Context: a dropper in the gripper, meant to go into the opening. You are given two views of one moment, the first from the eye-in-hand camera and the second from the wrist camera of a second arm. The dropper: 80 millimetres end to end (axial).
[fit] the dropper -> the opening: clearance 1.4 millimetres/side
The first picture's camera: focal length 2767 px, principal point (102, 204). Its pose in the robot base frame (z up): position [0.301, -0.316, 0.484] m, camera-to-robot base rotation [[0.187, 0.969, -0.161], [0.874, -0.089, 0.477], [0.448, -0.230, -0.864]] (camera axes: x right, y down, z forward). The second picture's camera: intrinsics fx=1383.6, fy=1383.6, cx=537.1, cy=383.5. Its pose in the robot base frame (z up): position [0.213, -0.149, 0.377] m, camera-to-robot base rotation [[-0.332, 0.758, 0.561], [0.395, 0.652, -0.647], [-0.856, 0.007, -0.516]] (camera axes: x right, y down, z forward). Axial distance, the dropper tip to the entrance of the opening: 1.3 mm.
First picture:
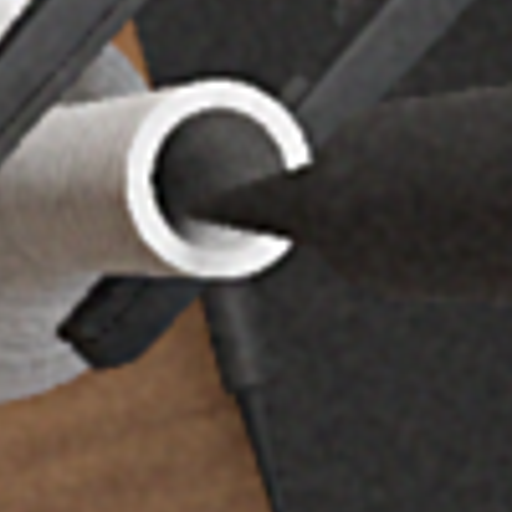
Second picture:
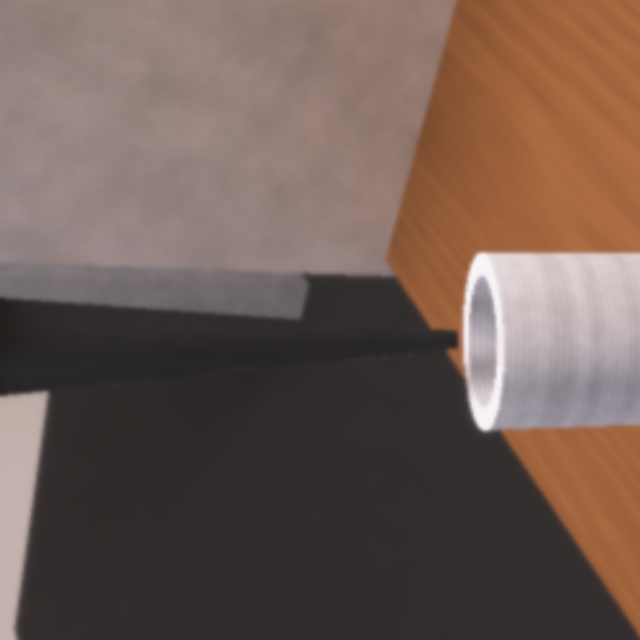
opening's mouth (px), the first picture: (219, 179)
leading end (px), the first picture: (194, 209)
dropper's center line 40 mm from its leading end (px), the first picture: (440, 198)
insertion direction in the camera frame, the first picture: [-0.29, 0.01, 0.96]
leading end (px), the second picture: (456, 339)
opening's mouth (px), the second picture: (482, 341)
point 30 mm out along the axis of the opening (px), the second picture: (59, 349)
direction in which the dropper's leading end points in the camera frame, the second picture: [0.97, -0.02, 0.26]
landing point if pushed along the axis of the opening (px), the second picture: (473, 339)
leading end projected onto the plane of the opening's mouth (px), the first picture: (188, 210)

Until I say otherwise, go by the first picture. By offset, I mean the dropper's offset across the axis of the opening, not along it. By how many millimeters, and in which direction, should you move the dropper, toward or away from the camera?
2 mm away from the camera

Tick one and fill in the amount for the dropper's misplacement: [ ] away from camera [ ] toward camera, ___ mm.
Toward camera, 2 mm
